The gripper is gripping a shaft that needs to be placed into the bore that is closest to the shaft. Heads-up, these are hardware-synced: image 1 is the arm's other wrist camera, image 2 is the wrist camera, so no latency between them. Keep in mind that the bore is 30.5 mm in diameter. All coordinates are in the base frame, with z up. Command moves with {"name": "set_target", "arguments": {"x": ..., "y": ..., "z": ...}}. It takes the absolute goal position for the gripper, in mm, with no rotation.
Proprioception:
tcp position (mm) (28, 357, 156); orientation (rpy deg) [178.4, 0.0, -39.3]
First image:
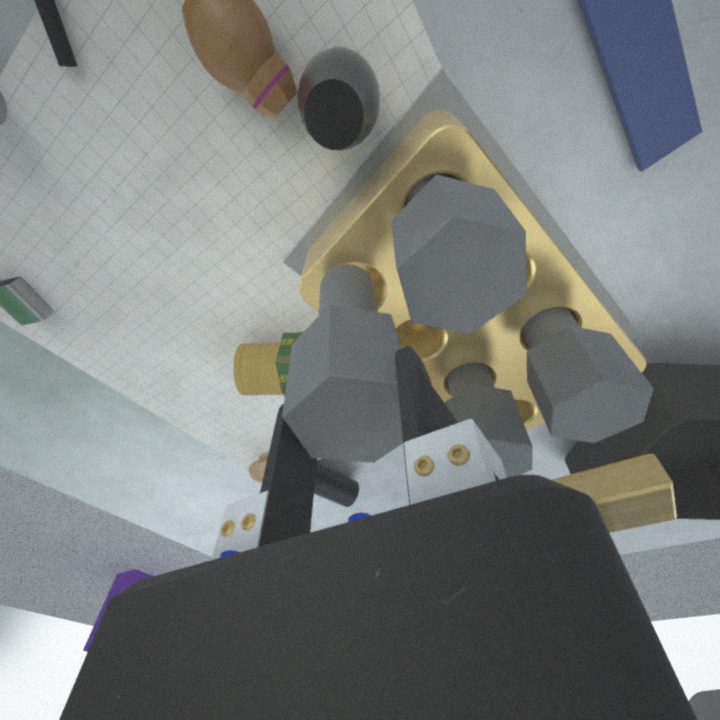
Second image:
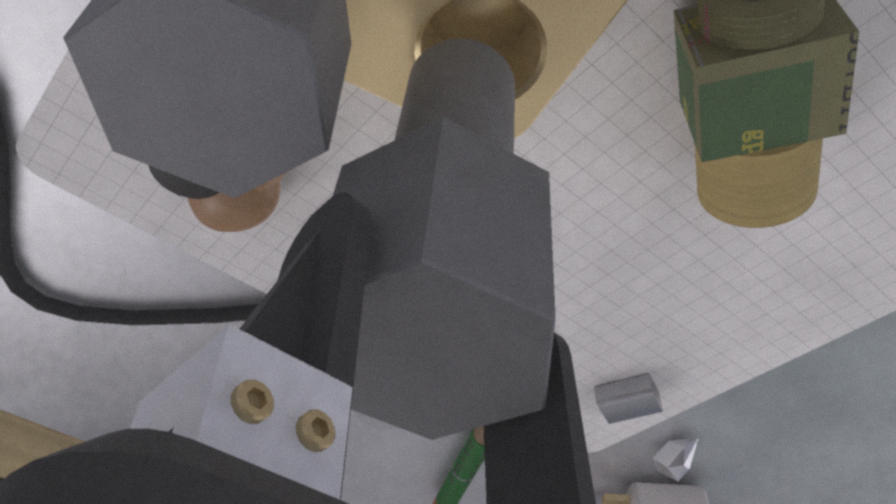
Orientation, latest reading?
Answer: [178.4, 0.0, -39.3]
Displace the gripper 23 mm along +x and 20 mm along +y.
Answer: {"name": "set_target", "arguments": {"x": 51, "y": 377, "z": 156}}
